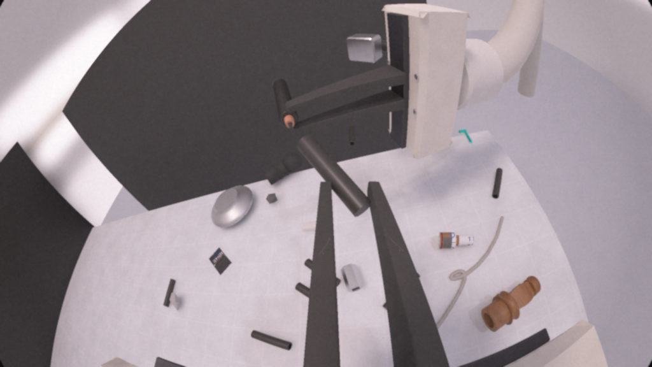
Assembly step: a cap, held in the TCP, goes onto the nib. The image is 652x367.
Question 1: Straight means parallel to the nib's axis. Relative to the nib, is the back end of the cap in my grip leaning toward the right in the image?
Yes
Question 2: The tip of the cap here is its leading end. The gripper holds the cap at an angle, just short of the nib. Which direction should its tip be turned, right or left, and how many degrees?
Right, 19 degrees
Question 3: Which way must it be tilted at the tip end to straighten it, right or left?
right
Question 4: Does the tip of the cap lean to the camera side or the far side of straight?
It leans to the camera side, by 16°.
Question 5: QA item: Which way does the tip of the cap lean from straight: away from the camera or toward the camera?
The tip leans 16° toward the camera.
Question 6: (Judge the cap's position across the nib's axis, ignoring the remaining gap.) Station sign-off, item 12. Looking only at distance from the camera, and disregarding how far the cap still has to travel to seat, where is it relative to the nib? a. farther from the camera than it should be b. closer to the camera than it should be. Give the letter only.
b
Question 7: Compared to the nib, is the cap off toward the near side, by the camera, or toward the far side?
Toward the near side, 3.3 mm.
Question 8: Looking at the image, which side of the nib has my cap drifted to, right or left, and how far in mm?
Right, 6.2 mm
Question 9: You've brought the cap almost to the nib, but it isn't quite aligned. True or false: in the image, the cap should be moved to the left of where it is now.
True
